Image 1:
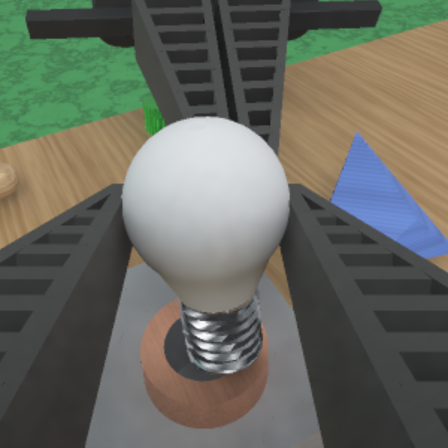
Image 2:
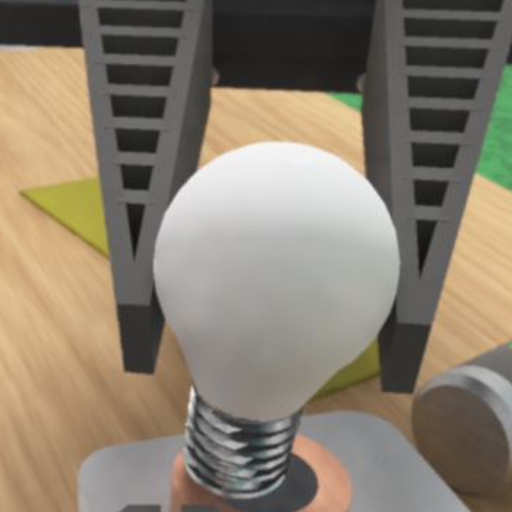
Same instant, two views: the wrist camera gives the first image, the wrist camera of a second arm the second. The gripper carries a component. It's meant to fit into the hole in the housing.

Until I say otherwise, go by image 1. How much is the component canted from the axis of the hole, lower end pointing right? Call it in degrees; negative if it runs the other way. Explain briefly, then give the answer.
Lower end at [224, 344]
50 mm back along its center line: [197, 137]
If it were straight, that would be at [216, 151]
The difference has a component of 18.3 px left
At about 5.6 px/mm, that's 18.3 / 5.6 = 3.3 mm
Its back end leans asin(3.3 / 50) = 4° that way, so its lower end points right
So: 4
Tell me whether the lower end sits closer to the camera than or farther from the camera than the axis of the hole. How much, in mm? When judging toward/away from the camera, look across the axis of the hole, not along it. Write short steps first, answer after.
Image 1: lower end at [224, 344], hole at [204, 343]
Image 2: lower end at [233, 463], hole at [261, 477]
Let g be the gap along the axis, d the offset away from image 1's camera, and s the offset to the right in image 1
s ≈ 4.5 mm
In image 1 it looks -0.6 mm out along the axis: 0.61 g + 0.79 d - 0.02 s = -0.6
In image 2 it looks 1.6 mm out along the axis: 0.78 g - 0.62 d - 0.05 s = 1.6
Solving: g = 1.1 mm, d = -1.5 mm
So: 1.5 mm closer
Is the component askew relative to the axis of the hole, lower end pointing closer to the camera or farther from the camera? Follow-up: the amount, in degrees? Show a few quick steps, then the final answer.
If it were straight, the component would be seen about 37° from end-on
It's seen about 44° from end-on
Its back end leans 44 - 37 = 7° farther from the camera, so its lower end points closer to the camera
So: 7 deg closer
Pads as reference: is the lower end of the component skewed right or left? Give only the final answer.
right
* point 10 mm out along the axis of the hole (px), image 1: [202, 311]
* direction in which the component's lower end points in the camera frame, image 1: [0.11, 0.93, 0.36]
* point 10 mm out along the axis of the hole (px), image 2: [268, 425]
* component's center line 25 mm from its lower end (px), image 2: [260, 336]
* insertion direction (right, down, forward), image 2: [-0.05, 0.86, 0.52]
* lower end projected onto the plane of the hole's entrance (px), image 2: [233, 469]
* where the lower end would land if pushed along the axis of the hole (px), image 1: [225, 347]
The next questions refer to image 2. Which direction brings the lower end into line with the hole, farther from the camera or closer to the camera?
closer
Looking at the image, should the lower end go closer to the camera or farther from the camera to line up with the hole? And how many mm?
1.2 mm closer
